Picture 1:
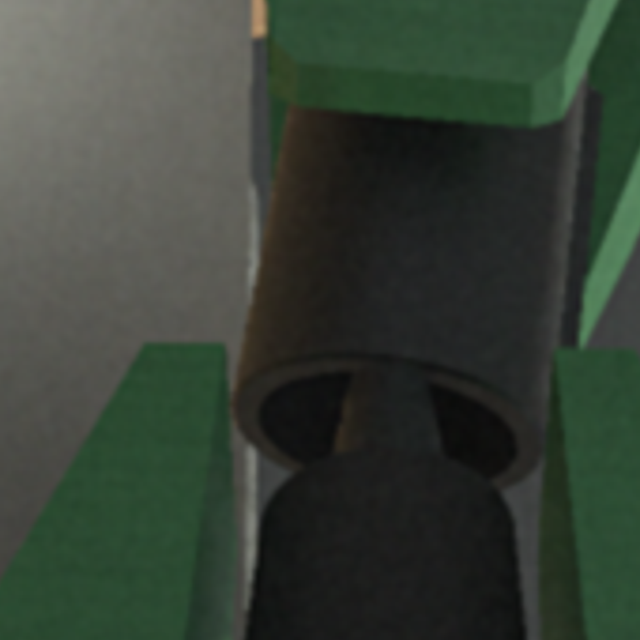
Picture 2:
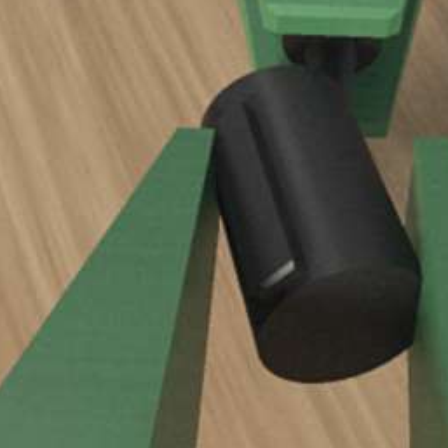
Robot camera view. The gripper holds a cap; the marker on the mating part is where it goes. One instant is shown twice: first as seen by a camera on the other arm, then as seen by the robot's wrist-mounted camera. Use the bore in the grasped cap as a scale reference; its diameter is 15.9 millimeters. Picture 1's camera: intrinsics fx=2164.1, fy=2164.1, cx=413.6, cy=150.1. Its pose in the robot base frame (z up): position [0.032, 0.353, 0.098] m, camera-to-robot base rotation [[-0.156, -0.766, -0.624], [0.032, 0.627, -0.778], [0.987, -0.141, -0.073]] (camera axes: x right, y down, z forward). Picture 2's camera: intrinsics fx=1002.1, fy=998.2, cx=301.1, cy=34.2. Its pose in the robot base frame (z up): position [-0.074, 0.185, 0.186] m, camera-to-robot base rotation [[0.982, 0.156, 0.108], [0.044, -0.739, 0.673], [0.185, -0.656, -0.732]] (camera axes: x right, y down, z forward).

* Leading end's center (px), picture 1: (387,434)
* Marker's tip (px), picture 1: (389,387)
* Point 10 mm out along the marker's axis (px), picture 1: (390,269)
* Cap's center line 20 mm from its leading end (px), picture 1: (428,160)
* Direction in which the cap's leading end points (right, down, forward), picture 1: [-0.13, 0.82, -0.55]
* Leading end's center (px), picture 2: (273,121)
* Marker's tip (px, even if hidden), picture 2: (330,105)
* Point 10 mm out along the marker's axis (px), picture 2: (328,167)
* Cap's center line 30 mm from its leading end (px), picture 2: (341,312)
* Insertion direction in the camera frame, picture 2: [0.04, -0.72, 0.70]
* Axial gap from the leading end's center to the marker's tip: 3.1 mm
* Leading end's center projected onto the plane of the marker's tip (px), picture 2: (275,103)
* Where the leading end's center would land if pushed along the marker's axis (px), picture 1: (386,473)
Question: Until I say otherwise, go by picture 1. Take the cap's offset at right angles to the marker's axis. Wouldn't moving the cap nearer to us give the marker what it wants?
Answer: Yes
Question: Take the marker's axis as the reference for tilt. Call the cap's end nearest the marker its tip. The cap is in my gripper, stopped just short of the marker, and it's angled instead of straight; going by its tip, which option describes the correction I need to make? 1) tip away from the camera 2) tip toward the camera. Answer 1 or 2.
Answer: 2
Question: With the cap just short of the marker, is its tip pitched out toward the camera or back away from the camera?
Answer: Back away from the camera
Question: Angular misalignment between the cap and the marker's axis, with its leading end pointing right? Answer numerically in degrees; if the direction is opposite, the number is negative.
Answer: -7
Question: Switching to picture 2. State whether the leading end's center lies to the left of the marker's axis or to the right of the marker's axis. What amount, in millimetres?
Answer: Left, 7.2 mm
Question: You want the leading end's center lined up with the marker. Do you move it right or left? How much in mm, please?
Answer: Right, 7.2 mm
